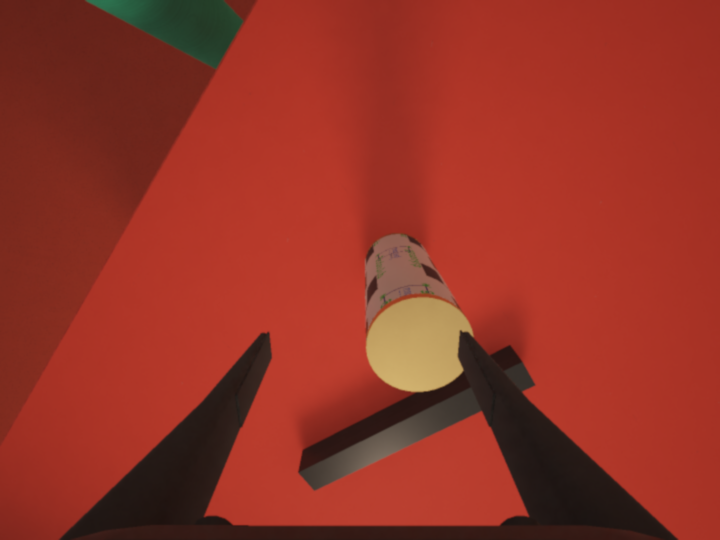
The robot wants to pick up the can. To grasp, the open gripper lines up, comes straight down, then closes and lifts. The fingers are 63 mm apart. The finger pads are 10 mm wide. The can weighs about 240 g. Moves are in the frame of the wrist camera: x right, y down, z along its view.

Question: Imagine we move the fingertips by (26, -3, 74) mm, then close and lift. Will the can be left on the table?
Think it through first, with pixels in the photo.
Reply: Open fingertips: (353, 311) and (469, 310)
Their height above the table: 112 mm
Way in: clear.
The fingers overlap it by 22 mm from their tips.
Width at the pads: 51 mm
Once gripped, the pads press on it about 10° from head-on.
Weight: about 240 g
Center of mass: (404, 294), 9 mm horizontally from the middle of where it's gripped
The pads can hold that.
Answer: No.

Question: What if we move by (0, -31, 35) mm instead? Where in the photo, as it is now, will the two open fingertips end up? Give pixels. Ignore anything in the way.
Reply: (290, 257) and (436, 256)

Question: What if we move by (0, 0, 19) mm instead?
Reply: (282, 334) and (445, 333)
